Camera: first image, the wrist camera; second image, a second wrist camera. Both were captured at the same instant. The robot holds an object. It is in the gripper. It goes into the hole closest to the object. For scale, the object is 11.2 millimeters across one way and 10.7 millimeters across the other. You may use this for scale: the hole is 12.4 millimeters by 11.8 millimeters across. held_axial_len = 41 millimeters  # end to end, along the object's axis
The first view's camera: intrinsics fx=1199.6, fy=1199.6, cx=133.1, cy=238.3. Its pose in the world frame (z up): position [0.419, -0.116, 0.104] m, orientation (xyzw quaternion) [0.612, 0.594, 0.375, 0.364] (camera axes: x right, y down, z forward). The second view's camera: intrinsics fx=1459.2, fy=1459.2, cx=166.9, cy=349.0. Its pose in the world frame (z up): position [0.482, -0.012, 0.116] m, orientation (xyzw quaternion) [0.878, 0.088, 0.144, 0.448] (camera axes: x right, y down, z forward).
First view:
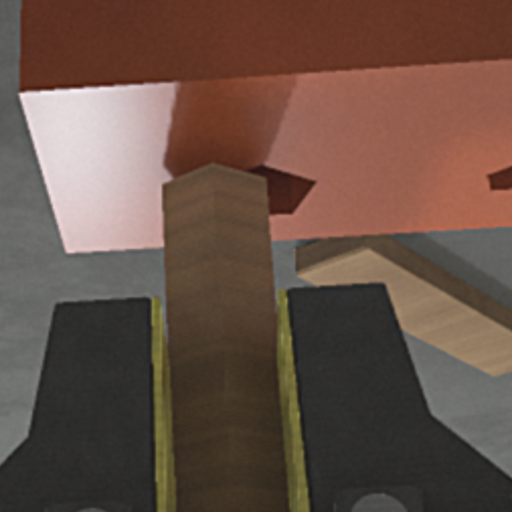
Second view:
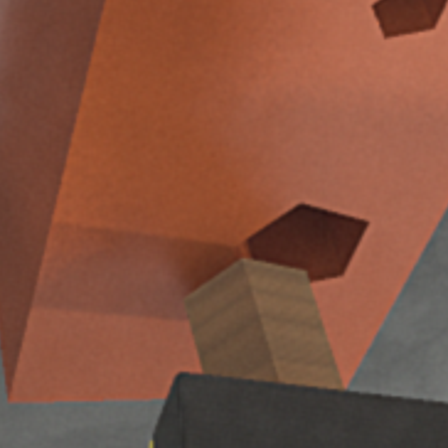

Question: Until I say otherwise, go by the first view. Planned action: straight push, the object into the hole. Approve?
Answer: Not yet. Tilt the object's tail end 2° to the near side, pivoting on its tip. Shift the object 5.0 mm right and 4.2 mm to the far side. Then guide it straight in.
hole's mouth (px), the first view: (260,193)
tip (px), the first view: (214,188)
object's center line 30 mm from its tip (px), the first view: (229,461)
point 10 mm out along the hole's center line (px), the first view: (267,274)
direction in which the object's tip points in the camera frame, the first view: [-0.02, -0.91, 0.42]
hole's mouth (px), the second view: (301,249)
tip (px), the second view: (245,296)
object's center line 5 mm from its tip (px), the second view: (258,341)
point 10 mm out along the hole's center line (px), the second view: (328,340)
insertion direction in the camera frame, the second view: [-0.18, -0.81, 0.56]
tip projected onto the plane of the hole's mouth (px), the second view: (242,285)
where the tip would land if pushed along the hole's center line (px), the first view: (213,178)

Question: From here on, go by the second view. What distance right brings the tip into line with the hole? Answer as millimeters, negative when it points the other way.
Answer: 5.9

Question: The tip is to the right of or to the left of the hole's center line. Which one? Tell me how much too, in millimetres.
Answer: left, 5.9 mm

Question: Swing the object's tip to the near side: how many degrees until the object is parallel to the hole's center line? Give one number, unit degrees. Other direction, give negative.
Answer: -1
